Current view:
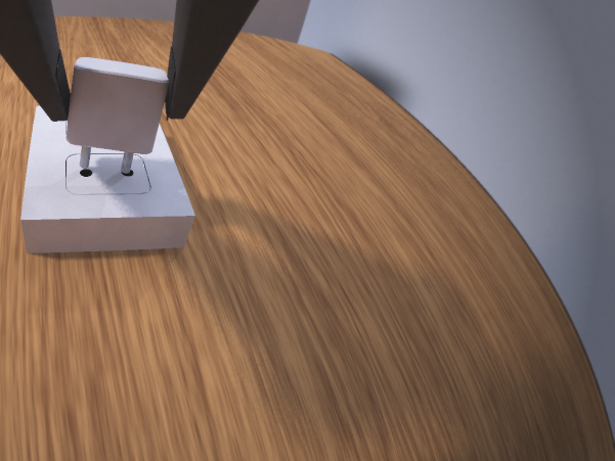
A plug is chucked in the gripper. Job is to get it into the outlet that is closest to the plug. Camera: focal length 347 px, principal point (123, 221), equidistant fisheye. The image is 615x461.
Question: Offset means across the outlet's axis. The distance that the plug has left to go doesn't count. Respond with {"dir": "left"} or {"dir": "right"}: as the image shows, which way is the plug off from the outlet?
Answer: {"dir": "left"}
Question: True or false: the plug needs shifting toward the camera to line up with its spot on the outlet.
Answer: True
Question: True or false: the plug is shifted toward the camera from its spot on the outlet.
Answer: False
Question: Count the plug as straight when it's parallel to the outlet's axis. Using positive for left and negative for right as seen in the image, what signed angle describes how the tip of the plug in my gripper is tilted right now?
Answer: 4°
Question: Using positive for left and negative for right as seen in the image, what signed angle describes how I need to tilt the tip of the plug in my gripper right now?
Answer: -4°
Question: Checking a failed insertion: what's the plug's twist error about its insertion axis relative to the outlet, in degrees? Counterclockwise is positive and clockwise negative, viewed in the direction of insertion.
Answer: -7°
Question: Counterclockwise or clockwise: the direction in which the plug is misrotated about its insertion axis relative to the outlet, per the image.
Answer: clockwise
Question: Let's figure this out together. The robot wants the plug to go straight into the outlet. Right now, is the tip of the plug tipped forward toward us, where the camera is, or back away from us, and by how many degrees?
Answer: Forward toward us, 6 degrees.
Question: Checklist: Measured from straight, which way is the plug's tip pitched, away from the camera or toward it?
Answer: The tip is pitched 6° toward the camera.
